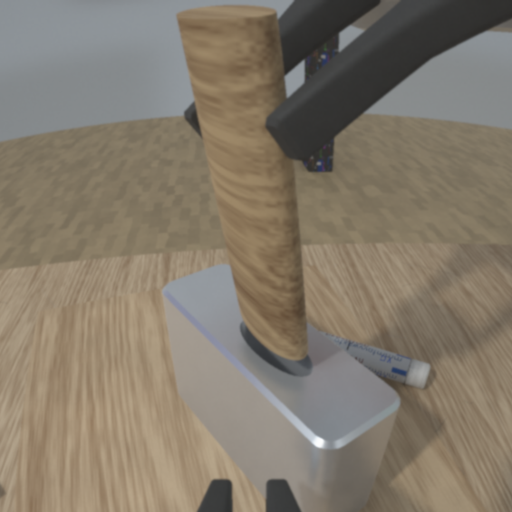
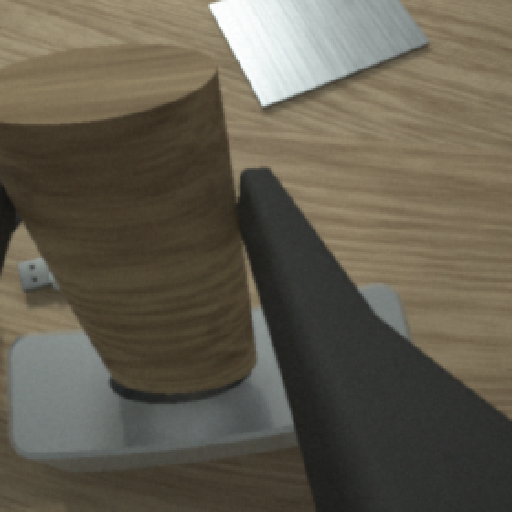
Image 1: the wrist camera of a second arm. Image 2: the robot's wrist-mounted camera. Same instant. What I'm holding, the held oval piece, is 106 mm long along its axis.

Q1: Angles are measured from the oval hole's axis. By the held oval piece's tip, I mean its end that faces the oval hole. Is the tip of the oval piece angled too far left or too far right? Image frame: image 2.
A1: Too far right
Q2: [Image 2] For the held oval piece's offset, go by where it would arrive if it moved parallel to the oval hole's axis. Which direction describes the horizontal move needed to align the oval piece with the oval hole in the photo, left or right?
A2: Left
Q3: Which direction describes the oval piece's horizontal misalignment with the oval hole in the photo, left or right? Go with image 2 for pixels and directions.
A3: Right
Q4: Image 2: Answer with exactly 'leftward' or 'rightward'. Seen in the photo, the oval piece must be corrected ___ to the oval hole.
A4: leftward
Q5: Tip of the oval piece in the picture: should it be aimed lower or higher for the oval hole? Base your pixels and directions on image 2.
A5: higher
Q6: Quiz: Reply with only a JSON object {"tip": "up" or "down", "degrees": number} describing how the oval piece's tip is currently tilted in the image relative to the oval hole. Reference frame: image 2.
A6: {"tip": "down", "degrees": 11}
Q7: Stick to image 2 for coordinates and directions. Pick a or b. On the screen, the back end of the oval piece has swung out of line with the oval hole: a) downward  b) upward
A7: b
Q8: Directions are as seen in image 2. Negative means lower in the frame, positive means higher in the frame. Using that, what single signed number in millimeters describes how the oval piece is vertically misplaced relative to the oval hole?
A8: +0.7 mm
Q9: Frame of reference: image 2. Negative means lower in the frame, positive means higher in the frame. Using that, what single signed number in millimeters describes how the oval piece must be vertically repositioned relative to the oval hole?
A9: -0.7 mm
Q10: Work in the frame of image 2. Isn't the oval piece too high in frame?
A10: Yes
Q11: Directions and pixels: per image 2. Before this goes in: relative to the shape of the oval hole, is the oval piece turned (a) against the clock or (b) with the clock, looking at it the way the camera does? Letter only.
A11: b
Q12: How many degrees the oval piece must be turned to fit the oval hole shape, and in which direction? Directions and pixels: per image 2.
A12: 5° counterclockwise
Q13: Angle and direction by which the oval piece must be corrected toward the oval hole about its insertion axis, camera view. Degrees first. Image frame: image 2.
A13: 5° counterclockwise
